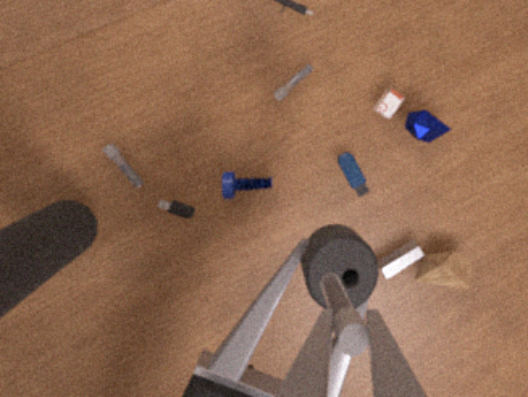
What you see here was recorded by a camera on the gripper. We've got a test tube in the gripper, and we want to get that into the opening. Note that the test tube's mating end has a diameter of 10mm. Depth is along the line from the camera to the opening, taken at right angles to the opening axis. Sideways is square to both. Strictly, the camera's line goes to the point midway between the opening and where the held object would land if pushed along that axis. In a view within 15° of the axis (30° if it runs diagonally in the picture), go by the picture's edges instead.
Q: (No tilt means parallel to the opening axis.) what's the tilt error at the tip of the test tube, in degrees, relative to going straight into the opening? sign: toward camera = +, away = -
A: +4.6°
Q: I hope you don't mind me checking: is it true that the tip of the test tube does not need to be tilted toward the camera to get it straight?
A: Yes
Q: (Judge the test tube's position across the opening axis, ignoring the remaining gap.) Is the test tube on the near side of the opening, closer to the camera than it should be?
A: Yes
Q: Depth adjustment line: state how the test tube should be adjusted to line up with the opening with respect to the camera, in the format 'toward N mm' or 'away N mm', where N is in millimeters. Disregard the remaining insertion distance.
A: away 22 mm
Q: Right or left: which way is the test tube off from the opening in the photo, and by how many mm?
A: Left, 11 mm
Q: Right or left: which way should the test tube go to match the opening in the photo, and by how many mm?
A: Right, 11 mm
